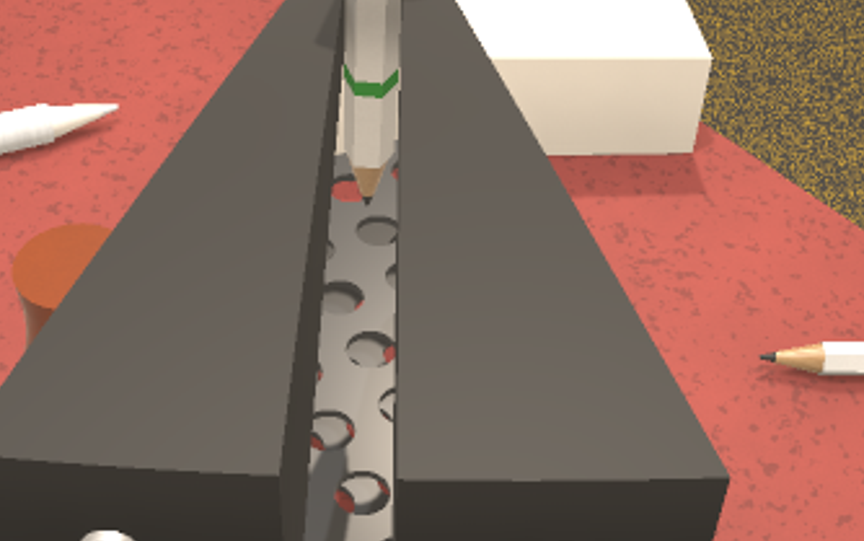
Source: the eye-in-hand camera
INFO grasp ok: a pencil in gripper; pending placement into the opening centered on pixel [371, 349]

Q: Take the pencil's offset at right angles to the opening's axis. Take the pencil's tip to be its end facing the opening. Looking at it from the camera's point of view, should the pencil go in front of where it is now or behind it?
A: front
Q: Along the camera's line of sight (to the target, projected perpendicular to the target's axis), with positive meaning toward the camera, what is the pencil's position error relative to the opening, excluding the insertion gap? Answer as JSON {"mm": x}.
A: {"mm": -7}
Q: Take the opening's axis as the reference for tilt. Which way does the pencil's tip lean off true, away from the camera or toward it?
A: Away
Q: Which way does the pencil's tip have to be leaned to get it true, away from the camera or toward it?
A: Toward
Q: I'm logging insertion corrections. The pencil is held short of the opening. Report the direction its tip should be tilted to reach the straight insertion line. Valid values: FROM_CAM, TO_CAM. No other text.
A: TO_CAM
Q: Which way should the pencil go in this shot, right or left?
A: It should go right.
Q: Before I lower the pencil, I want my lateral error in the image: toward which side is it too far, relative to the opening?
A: The left.
